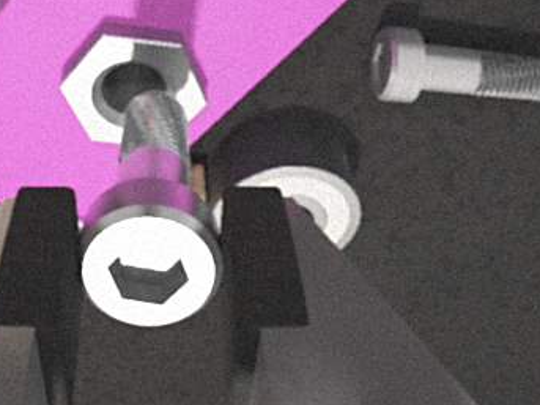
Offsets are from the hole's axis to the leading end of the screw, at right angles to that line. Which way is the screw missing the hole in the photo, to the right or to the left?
It's missing it to the right.
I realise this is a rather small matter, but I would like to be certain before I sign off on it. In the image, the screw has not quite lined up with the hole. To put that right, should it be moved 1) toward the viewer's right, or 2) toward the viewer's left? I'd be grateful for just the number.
2
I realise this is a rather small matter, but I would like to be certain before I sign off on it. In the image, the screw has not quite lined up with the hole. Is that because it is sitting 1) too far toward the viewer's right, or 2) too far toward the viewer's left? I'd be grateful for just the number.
1
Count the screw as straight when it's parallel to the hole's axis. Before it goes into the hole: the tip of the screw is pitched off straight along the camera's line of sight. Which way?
Away from the lens
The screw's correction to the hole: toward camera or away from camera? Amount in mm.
Away from camera, 1 mm.
